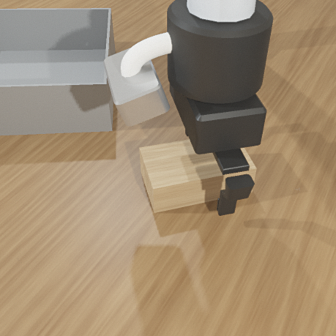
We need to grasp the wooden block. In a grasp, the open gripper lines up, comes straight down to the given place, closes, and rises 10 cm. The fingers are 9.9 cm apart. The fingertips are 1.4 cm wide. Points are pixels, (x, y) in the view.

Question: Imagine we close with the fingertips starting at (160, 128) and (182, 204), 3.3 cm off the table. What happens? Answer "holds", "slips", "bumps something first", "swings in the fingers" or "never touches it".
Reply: never touches it
